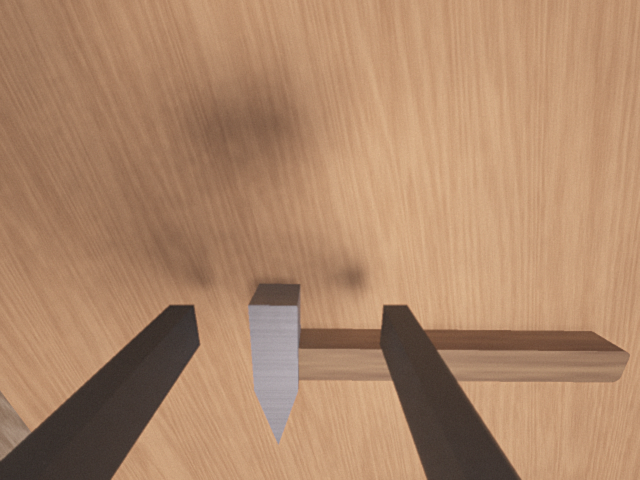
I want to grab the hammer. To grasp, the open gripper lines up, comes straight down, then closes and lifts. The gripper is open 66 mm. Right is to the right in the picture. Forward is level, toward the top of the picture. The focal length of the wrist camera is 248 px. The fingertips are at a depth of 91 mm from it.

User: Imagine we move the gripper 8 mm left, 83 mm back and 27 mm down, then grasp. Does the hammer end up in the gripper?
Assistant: Yes
